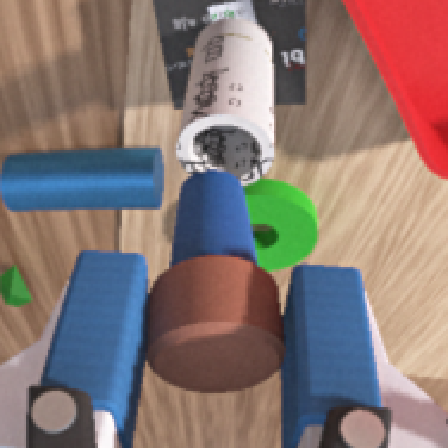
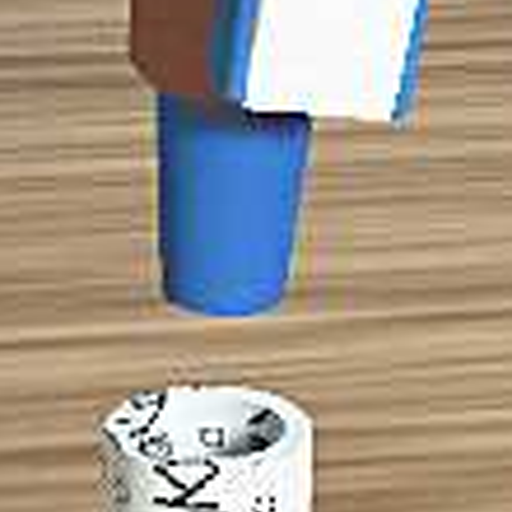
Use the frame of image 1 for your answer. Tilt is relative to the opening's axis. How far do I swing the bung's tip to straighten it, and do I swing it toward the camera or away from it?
2.3°, toward the camera
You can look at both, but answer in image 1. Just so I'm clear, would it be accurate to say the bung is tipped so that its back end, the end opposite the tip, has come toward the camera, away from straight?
Yes
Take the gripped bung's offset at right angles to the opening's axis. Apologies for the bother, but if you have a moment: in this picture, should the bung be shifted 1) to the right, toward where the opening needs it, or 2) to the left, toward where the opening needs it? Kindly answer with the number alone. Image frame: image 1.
1
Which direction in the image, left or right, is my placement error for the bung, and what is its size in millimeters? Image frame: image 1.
Left, 2 mm
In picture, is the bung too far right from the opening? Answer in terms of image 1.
No
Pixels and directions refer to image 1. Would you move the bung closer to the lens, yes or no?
No
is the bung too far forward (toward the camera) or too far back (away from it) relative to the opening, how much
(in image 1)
too far forward, 1 mm
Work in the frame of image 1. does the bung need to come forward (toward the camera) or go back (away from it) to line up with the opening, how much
back, 1 mm
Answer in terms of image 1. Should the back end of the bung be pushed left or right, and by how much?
Left, 4.7°
